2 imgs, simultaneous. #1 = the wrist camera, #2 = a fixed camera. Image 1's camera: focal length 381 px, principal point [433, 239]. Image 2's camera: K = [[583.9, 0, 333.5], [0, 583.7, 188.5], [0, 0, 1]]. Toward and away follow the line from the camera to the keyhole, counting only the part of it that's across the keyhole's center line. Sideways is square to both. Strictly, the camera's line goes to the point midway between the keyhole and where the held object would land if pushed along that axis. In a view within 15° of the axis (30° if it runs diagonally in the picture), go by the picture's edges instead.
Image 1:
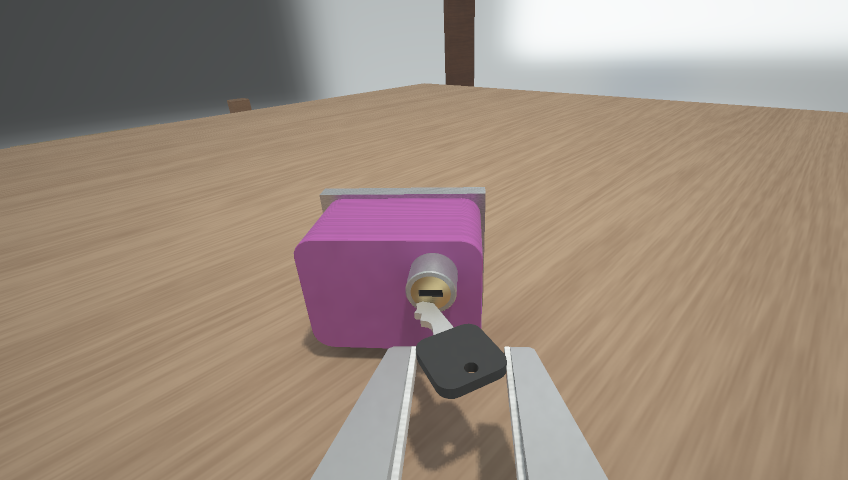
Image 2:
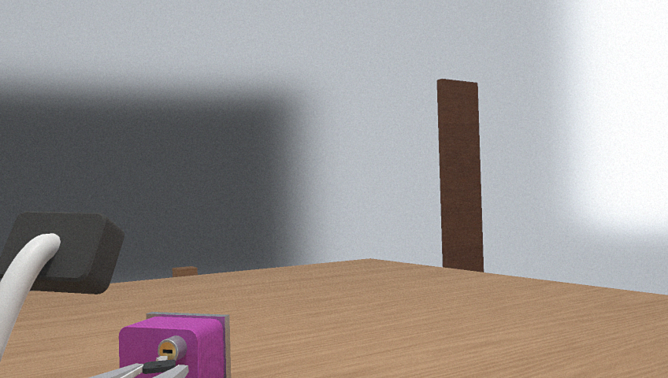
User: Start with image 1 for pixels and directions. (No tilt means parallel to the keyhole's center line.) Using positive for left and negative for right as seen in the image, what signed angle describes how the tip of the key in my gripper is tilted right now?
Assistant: 29°
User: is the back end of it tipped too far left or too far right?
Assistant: right
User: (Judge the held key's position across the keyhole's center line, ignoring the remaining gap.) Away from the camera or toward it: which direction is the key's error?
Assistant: Away from the camera.
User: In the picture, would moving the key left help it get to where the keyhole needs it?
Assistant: No
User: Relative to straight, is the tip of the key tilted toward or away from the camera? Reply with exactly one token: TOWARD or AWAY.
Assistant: AWAY
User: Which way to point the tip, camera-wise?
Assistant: Toward the camera.
